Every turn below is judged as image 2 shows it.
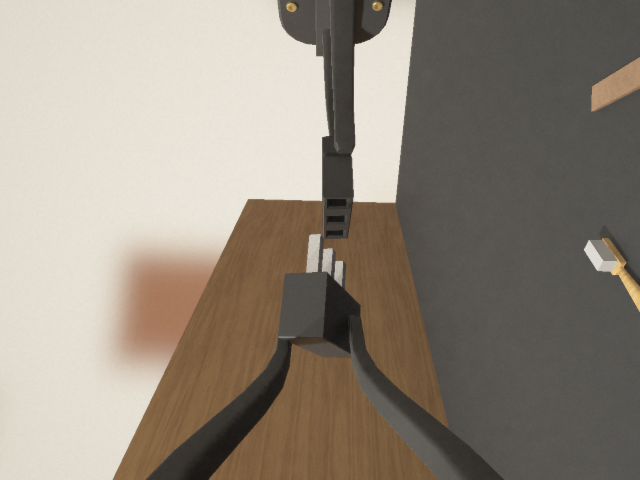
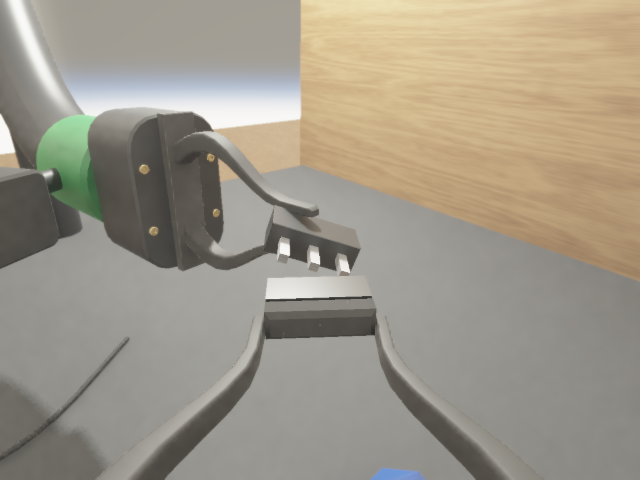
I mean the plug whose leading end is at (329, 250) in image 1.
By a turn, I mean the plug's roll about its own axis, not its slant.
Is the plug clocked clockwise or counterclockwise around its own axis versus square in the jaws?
clockwise
